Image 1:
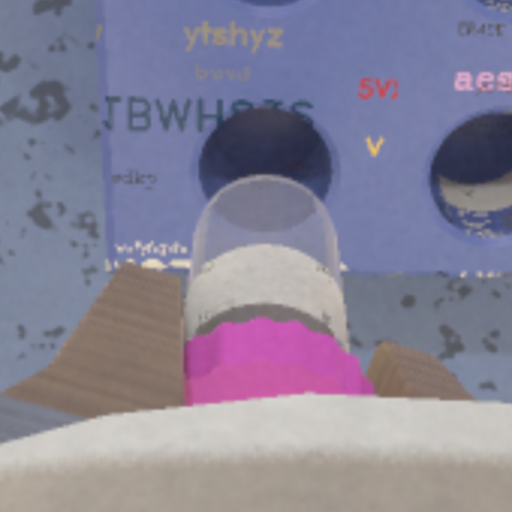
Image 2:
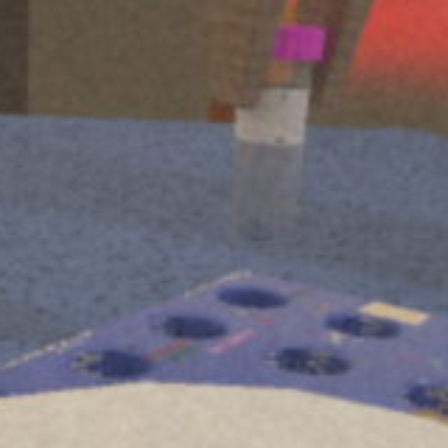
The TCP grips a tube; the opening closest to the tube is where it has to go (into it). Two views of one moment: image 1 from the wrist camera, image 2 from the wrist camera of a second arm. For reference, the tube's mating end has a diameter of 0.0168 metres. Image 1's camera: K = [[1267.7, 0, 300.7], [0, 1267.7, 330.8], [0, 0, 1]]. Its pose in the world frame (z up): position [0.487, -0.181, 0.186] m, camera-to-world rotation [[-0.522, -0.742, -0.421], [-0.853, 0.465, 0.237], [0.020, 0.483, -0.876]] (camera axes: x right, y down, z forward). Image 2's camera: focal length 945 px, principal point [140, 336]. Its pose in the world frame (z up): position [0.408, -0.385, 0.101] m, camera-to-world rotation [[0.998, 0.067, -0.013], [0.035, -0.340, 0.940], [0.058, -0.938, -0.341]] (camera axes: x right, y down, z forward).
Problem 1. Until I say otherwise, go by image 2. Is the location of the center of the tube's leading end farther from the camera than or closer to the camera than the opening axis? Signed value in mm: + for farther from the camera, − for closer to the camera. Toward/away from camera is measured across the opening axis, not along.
-0.3
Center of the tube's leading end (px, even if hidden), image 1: [265, 218]
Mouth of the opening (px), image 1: [265, 174]
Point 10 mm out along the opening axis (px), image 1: [265, 204]
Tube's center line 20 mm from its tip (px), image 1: [264, 292]
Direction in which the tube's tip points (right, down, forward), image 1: [-0.02, -0.48, 0.88]
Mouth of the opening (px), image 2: [251, 296]
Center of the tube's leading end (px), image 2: [258, 240]
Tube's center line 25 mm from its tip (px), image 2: [268, 141]
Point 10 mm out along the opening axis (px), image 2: [254, 259]
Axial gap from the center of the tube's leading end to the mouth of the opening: 15.4 mm
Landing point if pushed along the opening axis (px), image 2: [252, 297]
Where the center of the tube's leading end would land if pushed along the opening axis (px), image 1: [266, 171]
